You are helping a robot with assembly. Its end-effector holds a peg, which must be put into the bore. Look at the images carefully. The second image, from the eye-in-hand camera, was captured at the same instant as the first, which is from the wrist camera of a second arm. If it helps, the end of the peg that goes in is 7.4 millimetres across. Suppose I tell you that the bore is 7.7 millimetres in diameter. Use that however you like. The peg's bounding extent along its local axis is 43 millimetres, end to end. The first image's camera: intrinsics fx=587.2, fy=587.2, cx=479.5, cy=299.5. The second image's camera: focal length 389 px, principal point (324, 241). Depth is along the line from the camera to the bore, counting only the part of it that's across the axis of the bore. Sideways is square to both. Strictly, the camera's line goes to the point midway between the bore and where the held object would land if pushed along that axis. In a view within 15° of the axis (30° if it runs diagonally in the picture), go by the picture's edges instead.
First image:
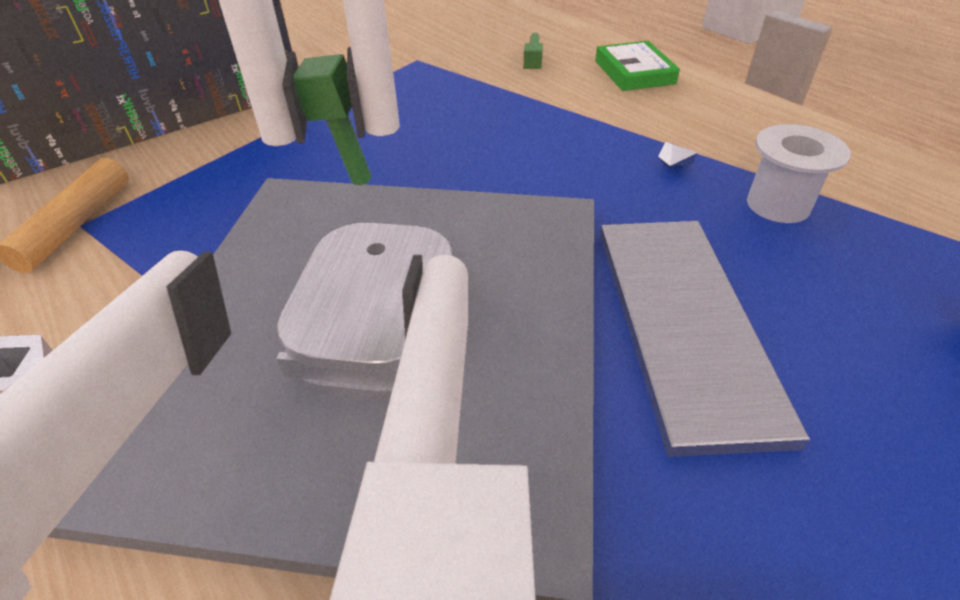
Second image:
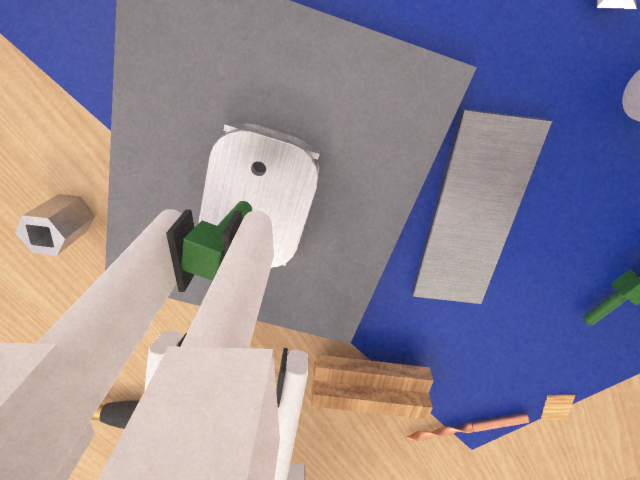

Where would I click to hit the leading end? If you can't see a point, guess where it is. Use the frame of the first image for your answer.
(362, 181)
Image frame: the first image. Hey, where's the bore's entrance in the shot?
(376, 249)
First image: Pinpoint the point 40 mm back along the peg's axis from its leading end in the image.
(320, 75)
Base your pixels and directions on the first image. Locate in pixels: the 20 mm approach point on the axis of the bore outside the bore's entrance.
(368, 208)
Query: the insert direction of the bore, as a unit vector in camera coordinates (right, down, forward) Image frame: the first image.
[0.02, 0.71, 0.70]
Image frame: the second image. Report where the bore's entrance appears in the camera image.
(258, 168)
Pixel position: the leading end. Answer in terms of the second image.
(245, 207)
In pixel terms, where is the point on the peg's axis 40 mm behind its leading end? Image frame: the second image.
(203, 257)
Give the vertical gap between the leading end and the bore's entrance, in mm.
35.5 mm
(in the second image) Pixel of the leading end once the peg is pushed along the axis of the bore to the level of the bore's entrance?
(259, 179)
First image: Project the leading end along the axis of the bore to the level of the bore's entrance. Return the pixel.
(376, 257)
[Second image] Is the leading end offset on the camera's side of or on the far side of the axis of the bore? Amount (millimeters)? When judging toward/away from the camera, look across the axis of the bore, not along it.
far side, 4.7 mm
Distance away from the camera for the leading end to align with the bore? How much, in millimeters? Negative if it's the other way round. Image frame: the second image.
-4.7
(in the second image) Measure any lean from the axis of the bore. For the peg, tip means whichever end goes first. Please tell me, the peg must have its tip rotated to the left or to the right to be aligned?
To the left.
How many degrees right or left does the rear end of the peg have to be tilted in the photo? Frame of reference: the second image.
7° right.
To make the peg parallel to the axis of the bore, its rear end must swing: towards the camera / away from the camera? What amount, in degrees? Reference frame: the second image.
towards, 6 degrees
